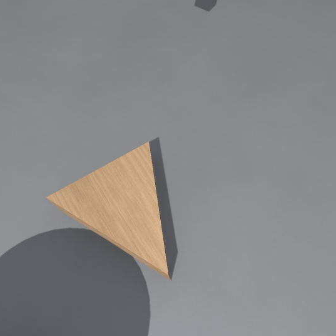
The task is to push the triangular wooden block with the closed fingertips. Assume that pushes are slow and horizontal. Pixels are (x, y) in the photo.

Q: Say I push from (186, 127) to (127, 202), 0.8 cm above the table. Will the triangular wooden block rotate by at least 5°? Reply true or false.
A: true
